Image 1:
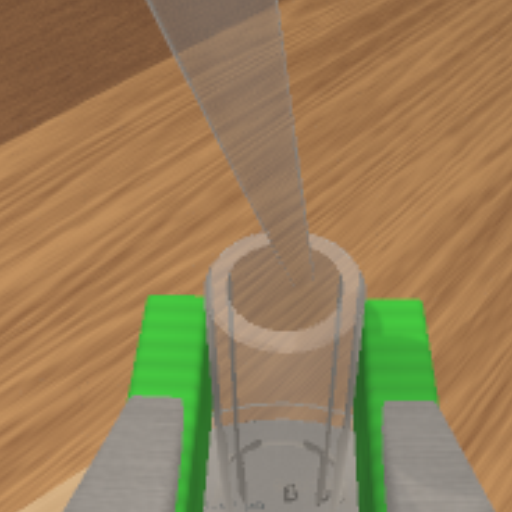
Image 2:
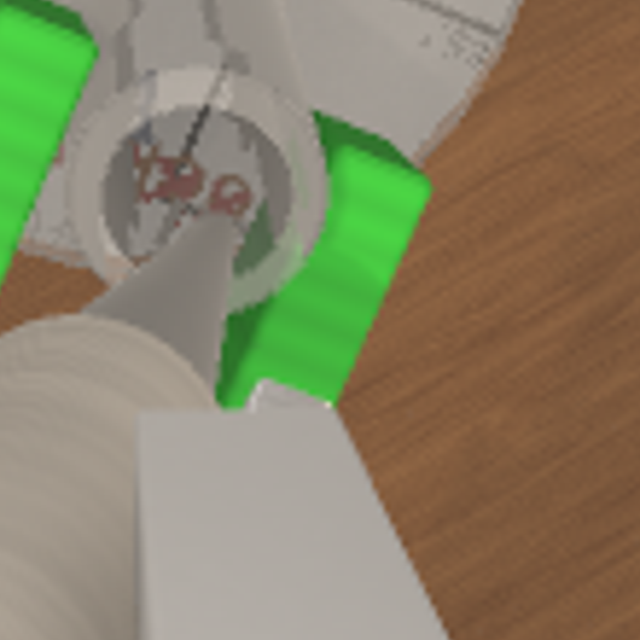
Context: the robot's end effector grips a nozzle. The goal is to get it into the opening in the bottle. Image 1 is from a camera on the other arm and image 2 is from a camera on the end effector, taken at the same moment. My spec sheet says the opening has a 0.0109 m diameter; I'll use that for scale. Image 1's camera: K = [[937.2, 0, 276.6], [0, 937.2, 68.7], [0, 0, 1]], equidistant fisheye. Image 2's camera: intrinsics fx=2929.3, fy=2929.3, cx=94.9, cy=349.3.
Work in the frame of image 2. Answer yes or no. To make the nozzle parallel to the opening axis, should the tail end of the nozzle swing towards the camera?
No
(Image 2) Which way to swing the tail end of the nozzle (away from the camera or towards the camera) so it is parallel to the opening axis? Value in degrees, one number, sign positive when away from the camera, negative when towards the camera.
7
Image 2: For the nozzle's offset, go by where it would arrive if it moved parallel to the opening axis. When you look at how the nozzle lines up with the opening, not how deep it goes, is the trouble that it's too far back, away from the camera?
Yes
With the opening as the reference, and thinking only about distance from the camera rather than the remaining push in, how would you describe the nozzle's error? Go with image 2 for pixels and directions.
Further from the camera than the target
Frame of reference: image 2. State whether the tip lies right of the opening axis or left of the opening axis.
Right
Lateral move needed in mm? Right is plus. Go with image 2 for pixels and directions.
-1.0 mm
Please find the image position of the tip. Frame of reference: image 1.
(303,281)
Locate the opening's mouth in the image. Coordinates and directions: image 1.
(285,285)
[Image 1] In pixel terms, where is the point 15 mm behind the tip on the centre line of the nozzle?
(265,162)
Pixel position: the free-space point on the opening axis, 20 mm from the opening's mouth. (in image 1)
(287,119)
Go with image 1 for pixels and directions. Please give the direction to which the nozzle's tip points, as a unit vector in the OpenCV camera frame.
[0.22, 0.79, 0.58]
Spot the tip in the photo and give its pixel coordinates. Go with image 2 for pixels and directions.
(219,229)
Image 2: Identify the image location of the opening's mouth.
(197,197)
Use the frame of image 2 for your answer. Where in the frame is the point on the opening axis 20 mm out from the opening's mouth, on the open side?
(216,329)
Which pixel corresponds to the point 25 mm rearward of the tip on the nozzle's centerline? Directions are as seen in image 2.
(141,361)
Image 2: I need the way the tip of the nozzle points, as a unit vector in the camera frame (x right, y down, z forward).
[0.19, -0.29, 0.94]
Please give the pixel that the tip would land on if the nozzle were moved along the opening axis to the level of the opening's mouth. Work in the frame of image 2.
(217,220)
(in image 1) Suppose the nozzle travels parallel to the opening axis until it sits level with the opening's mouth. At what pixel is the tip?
(302,292)
